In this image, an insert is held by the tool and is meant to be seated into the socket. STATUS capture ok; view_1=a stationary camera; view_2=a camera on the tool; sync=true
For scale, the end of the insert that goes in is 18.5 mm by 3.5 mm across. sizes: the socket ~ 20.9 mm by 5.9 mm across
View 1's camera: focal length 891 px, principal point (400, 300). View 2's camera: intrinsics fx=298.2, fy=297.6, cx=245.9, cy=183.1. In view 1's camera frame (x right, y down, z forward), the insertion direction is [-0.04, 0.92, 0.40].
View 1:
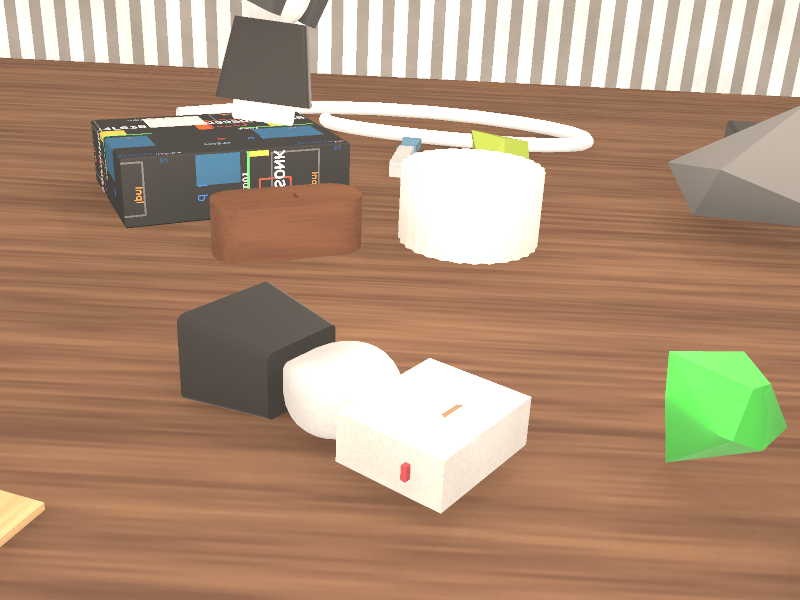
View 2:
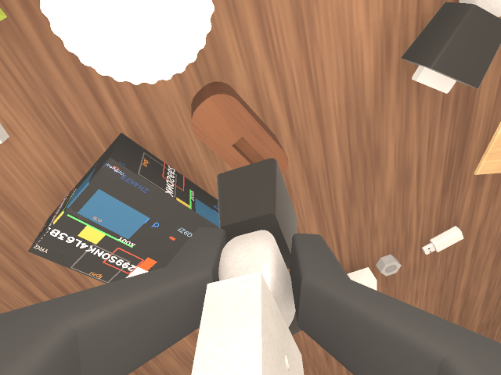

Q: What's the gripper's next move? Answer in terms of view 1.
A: Tilt the insert's rear end 7° left and 9° toward the camera, pivoting on its leading end. Twist it 20° counterclockwise, as seen from its rear end. Move the insert 2.6 mm toward the camera. Then slide it straight in.
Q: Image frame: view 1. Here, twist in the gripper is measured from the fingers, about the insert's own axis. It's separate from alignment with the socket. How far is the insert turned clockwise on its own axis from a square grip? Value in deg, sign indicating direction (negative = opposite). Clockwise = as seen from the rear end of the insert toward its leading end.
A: -21
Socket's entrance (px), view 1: (264, 197)
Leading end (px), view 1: (262, 121)
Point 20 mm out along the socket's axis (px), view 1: (263, 133)
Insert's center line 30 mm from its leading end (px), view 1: (272, 20)
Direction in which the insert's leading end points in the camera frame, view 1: [-0.13, 0.96, 0.23]
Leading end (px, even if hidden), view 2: (258, 190)
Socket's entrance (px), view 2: (253, 157)
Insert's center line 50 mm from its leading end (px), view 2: (258, 314)
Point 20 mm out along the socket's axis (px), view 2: (263, 182)
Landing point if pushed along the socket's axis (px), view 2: (247, 159)
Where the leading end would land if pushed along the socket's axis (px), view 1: (264, 194)
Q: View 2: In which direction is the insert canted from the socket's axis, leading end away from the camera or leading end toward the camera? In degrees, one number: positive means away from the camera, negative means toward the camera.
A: +5
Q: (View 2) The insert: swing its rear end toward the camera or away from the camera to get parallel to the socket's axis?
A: Away
